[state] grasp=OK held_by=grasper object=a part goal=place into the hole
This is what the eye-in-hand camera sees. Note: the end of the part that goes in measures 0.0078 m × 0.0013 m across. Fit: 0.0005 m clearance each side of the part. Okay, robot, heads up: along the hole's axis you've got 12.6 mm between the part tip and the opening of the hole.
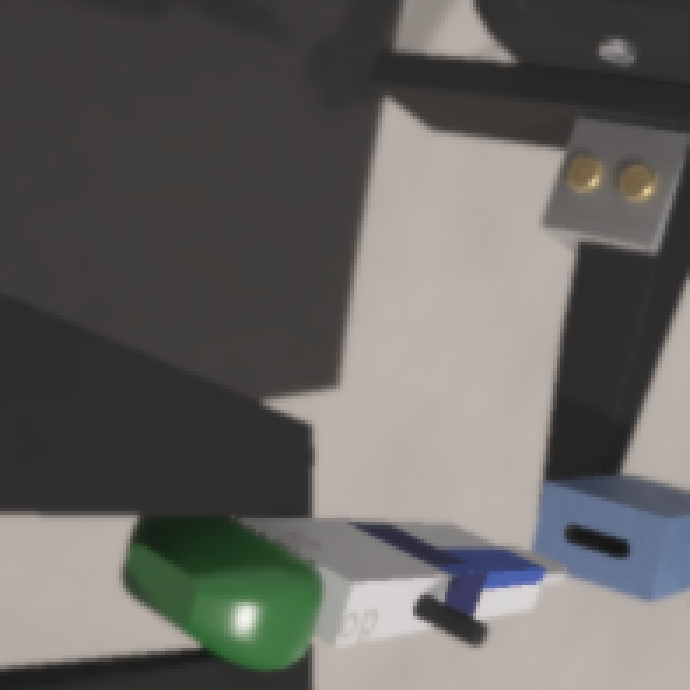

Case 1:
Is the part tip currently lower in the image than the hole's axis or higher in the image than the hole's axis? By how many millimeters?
Lower, 1.2 mm
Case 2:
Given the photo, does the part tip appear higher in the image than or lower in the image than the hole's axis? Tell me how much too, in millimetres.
Lower, 1.2 mm
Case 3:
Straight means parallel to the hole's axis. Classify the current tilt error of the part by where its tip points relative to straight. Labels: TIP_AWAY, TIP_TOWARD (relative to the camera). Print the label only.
TIP_AWAY
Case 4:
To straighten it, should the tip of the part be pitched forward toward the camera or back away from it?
The tip should be pitched forward toward the camera.
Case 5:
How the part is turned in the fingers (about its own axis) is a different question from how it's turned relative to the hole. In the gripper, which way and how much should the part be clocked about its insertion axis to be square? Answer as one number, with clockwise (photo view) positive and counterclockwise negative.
-21°
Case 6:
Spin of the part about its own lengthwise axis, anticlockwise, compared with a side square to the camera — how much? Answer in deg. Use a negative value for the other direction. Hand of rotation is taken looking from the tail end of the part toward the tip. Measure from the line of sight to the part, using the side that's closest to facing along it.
-25
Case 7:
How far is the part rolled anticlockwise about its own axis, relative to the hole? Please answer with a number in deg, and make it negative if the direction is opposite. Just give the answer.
-6
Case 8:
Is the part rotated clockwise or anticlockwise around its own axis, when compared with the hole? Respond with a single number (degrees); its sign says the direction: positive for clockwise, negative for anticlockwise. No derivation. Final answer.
6
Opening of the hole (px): [596, 541]
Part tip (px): [549, 562]
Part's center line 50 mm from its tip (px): [218, 581]
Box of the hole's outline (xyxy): [564, 524, 630, 559]
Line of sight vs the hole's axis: 28 degrees
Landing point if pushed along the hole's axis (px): [602, 551]
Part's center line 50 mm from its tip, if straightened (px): [211, 637]
